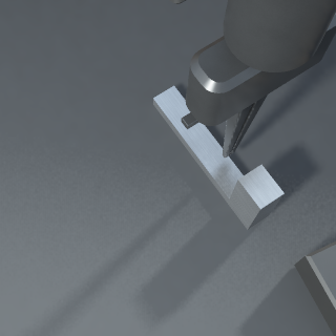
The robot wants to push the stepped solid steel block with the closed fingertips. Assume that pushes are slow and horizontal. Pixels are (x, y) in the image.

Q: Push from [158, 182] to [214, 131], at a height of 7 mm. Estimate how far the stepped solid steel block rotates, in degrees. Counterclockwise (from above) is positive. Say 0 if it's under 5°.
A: -28
